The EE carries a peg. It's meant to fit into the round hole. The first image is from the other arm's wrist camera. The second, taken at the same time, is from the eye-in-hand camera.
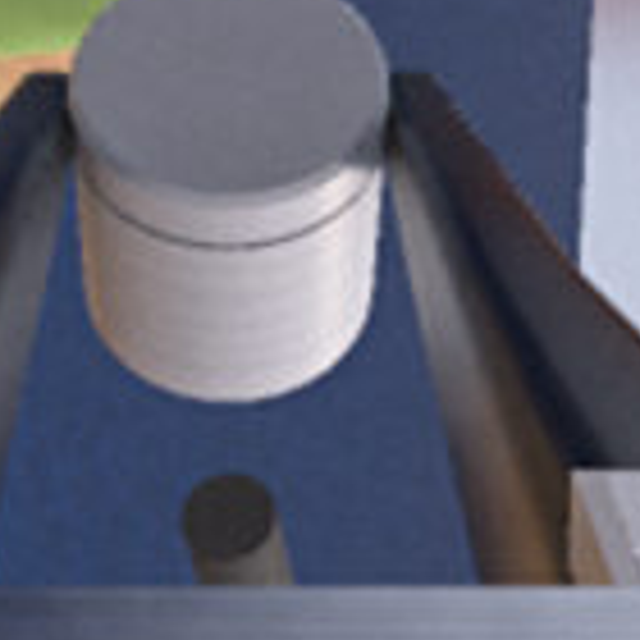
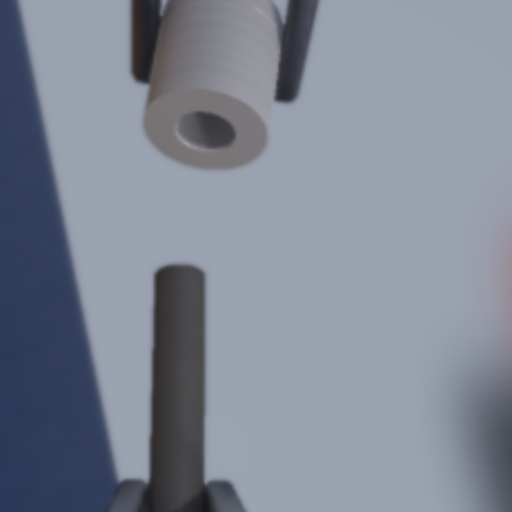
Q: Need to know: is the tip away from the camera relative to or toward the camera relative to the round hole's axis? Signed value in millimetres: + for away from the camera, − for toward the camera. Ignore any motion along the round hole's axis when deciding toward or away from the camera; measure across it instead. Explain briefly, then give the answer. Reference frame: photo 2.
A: Photo 2: tip at (180,276), round hole at (205,132)
Photo 1: tip at (228,516), round hole at (228,276)
Let g be the gap along the axis, d the offset away from photo 2's camera, and s the offset to the right in photo 2
s ≈ -0.3 mm
In photo 2 it looks 22.2 mm out along the axis: 0.8 g + 0.59 d = 22.2
In photo 1 it looks 20.7 mm out along the axis: 0.57 g - 0.82 d - 0.06 s = 20.7
Solving: g = 30.6 mm, d = -3.9 mm
So: -3.9
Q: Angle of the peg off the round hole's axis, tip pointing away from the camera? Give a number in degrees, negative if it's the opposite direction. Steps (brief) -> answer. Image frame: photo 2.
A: If it were straight, the peg would be seen about 62° from end-on
It's seen about 62° from end-on
Its back end leans 62 - 62 = 0°
So: 0
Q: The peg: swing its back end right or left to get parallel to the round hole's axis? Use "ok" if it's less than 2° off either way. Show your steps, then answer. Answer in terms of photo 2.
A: Tip at (180,276)
30 mm back along its center line: (177,454)
If it were straight, that would be at (151,451)
The difference has a component of 25.8 px right
At about 6.62 px/mm, that's 25.8 / 6.62 = 3.9 mm
Its back end leans asin(3.9 / 30) = 7° that way, so its tip points left
So: left
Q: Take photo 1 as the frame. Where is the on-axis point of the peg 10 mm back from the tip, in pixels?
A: (242,568)
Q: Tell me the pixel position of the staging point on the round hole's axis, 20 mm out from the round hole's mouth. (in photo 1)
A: (228,413)
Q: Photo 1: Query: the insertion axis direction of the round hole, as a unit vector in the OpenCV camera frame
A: [0.00, -0.68, -0.73]
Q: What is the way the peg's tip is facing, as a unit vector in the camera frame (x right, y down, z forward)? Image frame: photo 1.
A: [-0.13, -0.67, -0.74]
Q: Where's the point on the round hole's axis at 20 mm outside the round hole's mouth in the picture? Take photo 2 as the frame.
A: (189,232)
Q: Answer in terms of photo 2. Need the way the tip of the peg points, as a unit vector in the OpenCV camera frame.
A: [0.01, -0.96, 0.29]
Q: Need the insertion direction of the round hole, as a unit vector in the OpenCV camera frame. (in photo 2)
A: [0.14, -0.94, 0.31]
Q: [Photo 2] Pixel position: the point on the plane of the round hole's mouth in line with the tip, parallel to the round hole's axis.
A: (205,117)
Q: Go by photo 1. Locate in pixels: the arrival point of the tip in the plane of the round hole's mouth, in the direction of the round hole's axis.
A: (228,319)
